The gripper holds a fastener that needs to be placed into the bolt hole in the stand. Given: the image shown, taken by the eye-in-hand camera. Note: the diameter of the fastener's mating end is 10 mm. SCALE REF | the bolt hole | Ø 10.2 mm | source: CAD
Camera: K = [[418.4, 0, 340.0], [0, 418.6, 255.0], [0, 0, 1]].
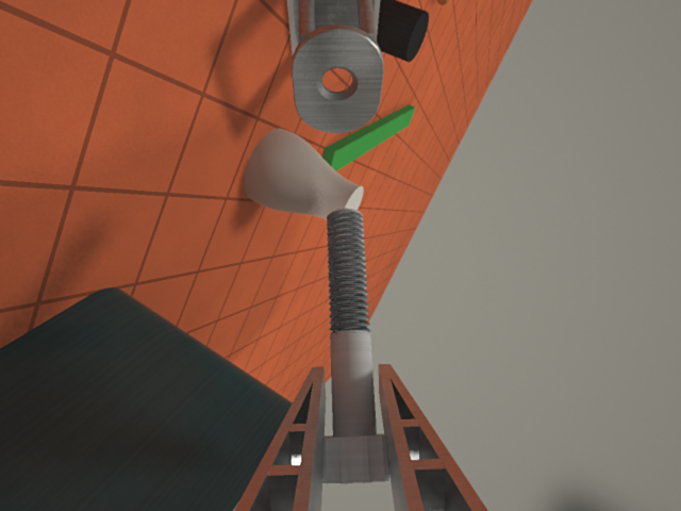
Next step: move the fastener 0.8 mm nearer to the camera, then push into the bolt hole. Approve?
Not yet. That move goes the wrong way. Tilt the fastener's tail end 6.4° nearer to the camera, pivoting on its tip. Shift the fastener 0.8 mm further from the camera. Then guide it straight in.

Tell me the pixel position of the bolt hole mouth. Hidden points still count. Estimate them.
[337, 84]

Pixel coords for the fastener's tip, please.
[344, 216]

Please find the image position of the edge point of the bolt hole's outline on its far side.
[338, 96]

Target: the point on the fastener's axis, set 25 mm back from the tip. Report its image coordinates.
[348, 306]

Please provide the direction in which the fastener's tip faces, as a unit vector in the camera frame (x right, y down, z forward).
[-0.04, -0.92, 0.38]

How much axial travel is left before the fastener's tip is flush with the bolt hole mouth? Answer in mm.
53.3 mm

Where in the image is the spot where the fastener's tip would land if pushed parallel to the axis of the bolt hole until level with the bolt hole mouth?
[337, 82]

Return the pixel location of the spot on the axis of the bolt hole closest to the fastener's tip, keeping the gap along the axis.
[344, 218]

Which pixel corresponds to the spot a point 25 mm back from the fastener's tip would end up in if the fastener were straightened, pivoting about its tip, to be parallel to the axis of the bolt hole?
[349, 302]
